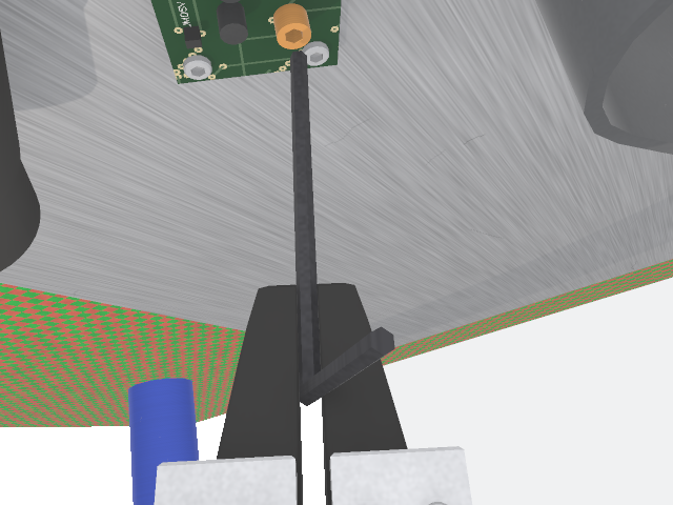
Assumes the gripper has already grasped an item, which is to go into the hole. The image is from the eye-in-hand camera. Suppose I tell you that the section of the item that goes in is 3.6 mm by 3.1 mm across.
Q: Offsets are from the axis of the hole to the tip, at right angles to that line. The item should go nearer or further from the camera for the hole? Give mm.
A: Nearer, 2 mm.

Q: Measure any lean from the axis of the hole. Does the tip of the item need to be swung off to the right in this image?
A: No.

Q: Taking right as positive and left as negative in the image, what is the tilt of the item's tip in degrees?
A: 7°

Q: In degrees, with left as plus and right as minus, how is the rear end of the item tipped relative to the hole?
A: +7°

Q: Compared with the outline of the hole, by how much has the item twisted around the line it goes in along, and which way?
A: Clockwise, 21°.

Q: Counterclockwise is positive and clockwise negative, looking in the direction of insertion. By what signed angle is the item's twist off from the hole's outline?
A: -21°

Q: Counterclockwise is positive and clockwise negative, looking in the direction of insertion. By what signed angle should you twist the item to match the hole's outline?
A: +21°

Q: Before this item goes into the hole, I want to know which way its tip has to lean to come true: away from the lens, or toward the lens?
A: Toward the lens

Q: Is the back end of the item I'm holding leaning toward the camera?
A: Yes.
